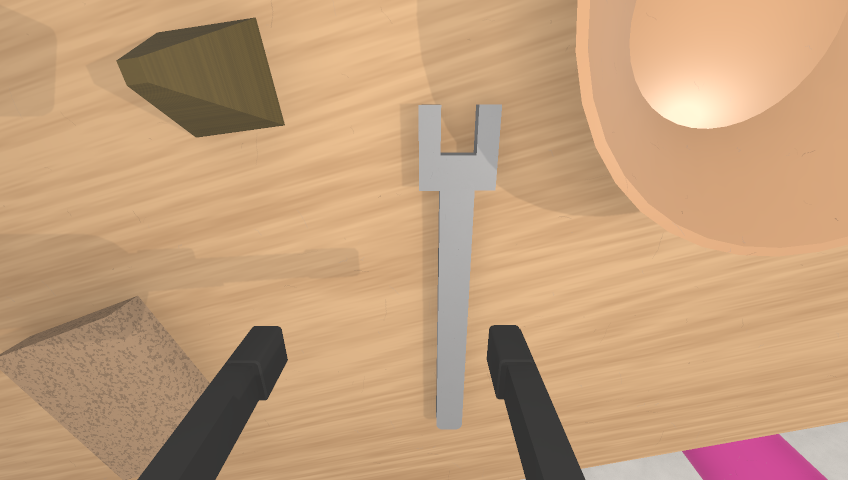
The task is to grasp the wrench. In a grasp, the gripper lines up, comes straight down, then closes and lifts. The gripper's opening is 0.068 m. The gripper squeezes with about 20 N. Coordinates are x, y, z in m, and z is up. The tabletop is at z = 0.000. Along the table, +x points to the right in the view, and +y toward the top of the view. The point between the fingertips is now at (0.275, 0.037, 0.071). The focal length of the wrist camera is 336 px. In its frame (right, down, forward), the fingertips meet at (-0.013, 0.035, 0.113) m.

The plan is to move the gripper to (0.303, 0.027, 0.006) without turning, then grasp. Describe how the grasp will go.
It's held firmly, and lifts cleanly.

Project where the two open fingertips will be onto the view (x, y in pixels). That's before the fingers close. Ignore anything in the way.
(388, 276) and (518, 276)

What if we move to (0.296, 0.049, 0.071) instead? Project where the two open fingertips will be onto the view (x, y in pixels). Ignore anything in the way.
(344, 313) and (554, 312)

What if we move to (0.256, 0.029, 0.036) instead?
(275, 305) and (429, 305)

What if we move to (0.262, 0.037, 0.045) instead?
(277, 301) and (443, 300)

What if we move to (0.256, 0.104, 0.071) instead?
(173, 137) and (434, 137)

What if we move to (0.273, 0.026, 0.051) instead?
(302, 333) and (471, 333)

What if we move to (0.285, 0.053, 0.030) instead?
(339, 251) and (497, 251)
